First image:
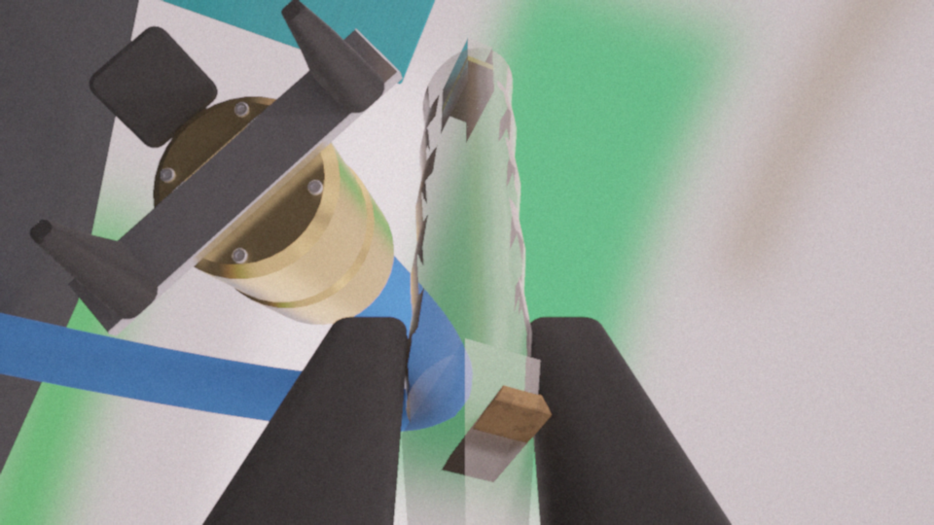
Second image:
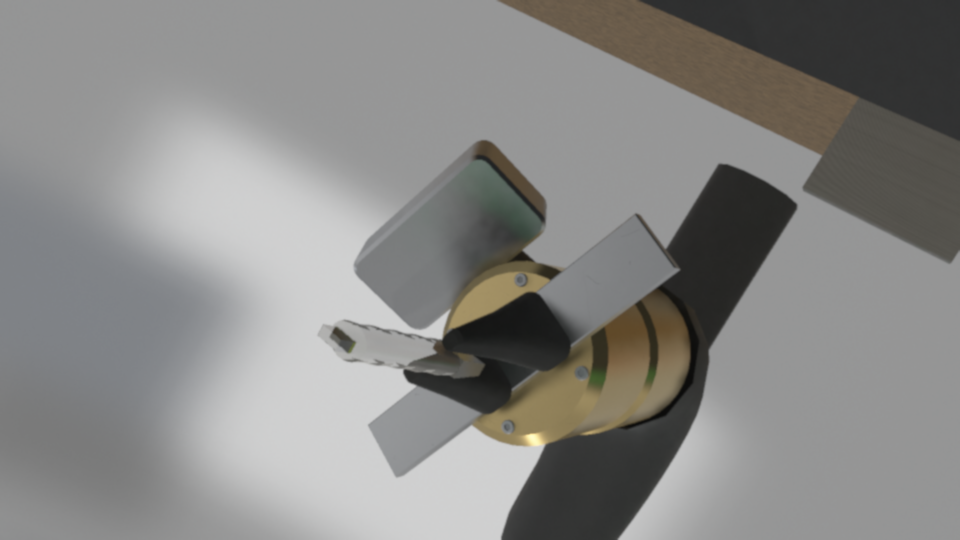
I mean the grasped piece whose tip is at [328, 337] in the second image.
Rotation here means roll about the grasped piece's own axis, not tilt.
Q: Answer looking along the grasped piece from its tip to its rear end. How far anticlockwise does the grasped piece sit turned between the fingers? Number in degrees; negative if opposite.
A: +23.8
